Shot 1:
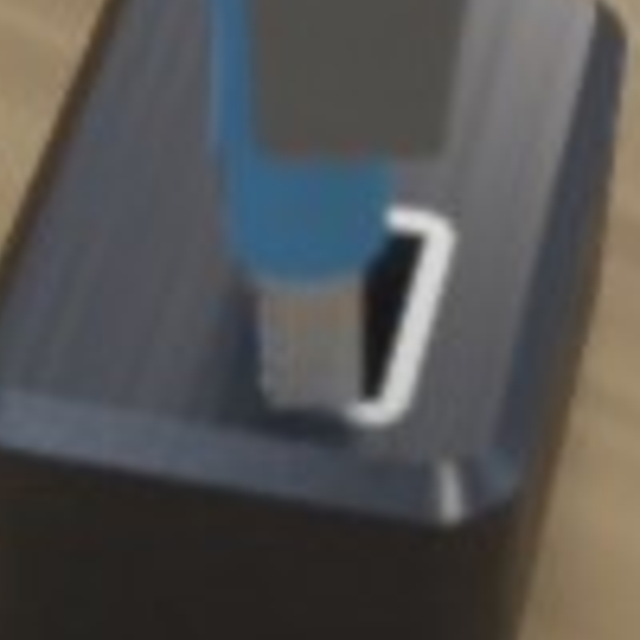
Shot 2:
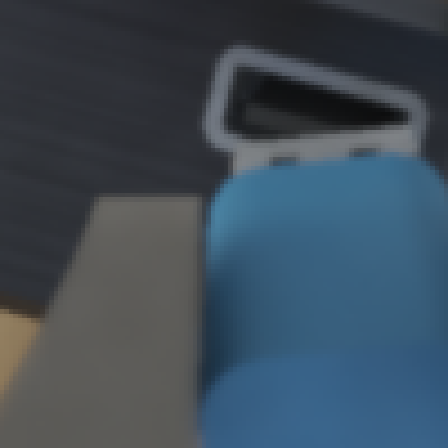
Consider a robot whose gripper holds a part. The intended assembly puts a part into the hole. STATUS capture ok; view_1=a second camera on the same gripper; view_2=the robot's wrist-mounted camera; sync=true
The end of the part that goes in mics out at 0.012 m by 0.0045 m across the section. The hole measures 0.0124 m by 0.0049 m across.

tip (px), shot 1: [301, 308]
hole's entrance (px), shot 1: [359, 309]
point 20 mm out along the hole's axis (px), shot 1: [370, 13]
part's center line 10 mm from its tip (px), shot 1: [299, 186]
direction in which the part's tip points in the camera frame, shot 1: [-0.04, 0.61, 0.79]
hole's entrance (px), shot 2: [315, 120]
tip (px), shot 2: [325, 167]
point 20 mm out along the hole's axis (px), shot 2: [276, 192]
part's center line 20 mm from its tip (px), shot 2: [333, 256]
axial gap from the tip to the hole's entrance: 0.9 mm
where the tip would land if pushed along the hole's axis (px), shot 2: [327, 164]
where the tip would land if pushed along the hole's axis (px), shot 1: [301, 321]
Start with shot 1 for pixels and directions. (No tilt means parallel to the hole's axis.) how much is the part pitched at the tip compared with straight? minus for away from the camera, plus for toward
-7.8°
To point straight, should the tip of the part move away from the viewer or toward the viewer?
toward
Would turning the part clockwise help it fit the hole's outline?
Yes.
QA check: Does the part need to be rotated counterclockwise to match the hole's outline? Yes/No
No
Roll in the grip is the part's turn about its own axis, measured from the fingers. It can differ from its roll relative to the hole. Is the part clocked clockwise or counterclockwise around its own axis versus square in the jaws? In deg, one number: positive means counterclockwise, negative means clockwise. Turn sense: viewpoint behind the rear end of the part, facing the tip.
6.4
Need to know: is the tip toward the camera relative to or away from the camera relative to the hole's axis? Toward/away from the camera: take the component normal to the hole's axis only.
toward
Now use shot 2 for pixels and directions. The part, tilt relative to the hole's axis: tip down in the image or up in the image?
up
